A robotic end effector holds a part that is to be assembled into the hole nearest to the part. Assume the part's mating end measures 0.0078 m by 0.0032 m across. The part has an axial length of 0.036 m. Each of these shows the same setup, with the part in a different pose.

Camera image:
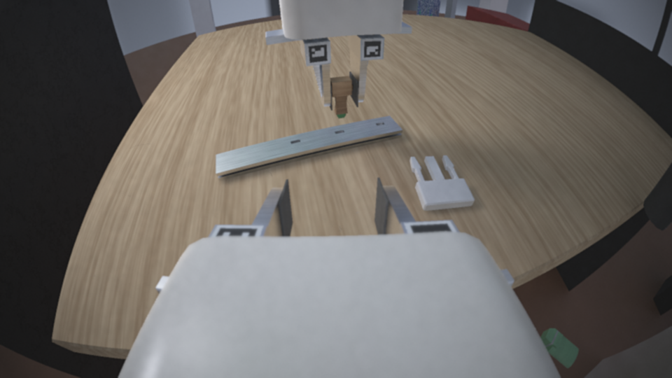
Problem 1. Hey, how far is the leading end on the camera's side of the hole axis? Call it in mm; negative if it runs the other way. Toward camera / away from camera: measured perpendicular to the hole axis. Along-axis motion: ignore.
-0.6
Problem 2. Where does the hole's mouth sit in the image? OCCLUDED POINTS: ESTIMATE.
[339, 131]
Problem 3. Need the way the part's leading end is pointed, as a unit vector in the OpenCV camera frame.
[0.03, 0.68, 0.74]

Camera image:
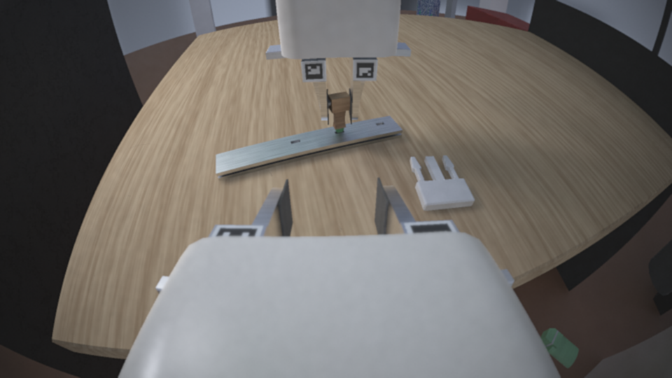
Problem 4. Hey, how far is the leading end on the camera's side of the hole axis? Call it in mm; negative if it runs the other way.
-0.2
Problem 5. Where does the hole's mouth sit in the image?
[339, 131]
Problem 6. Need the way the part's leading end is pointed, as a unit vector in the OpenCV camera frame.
[0.02, 0.68, 0.73]

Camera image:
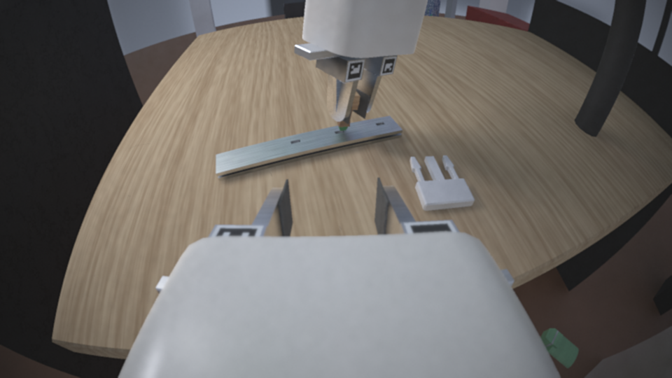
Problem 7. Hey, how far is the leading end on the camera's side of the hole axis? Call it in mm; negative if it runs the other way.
-1.0
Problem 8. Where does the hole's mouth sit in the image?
[339, 131]
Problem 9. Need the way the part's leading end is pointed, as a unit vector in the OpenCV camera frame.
[-0.13, 0.70, 0.70]

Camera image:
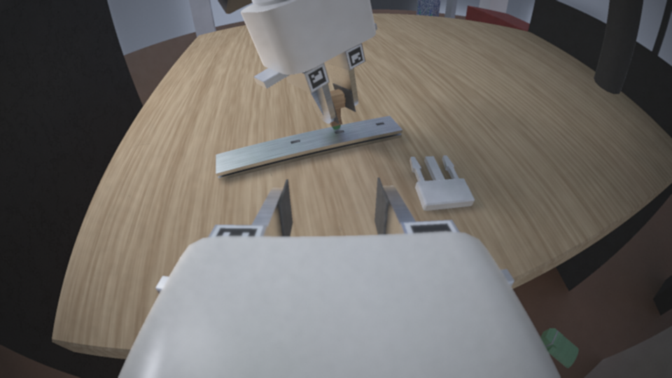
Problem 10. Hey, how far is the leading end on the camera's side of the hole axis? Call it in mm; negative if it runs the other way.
-3.8
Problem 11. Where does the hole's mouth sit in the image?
[339, 131]
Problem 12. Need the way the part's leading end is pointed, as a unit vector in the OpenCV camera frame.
[0.08, 0.66, 0.74]

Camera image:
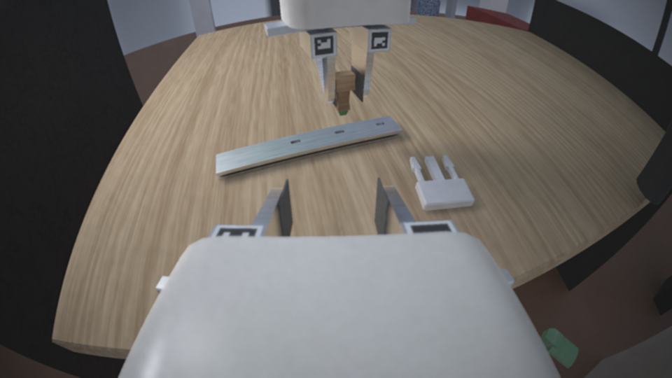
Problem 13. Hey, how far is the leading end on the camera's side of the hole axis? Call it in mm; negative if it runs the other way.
8.3
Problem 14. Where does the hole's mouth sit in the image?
[339, 131]
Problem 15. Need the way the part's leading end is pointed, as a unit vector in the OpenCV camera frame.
[0.01, 0.70, 0.71]

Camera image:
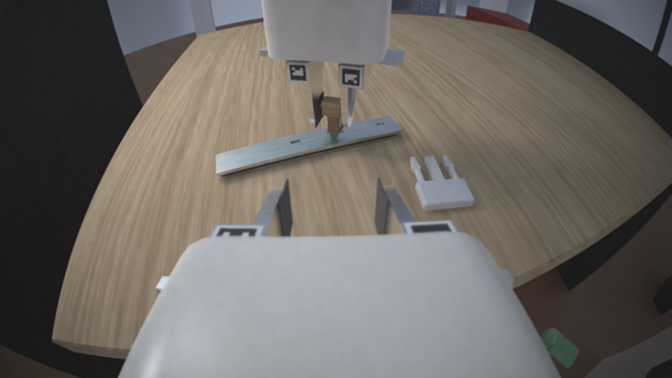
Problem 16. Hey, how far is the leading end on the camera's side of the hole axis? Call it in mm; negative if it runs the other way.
7.1
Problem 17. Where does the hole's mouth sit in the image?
[339, 131]
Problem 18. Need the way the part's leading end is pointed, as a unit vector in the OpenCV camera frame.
[0.02, 0.68, 0.73]

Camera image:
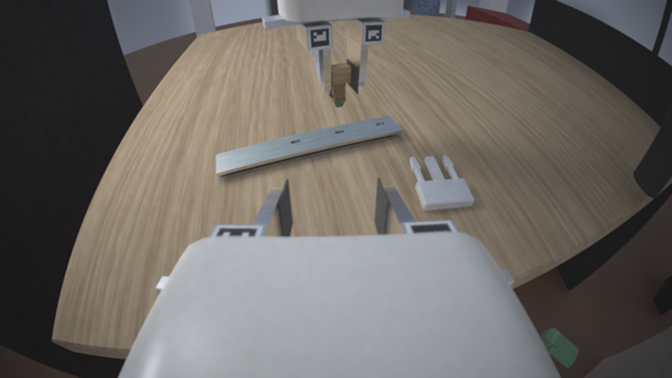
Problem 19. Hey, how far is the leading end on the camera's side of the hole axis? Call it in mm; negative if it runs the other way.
0.0
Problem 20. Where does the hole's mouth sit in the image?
[339, 131]
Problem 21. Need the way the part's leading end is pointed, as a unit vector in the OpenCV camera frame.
[0.02, 0.68, 0.73]

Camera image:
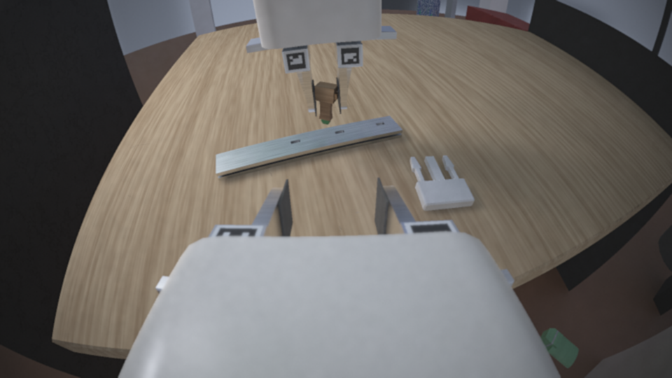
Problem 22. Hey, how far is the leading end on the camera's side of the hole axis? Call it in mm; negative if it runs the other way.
2.8
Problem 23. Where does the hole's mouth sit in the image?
[339, 131]
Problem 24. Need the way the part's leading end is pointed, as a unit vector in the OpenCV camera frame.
[-0.04, 0.69, 0.72]
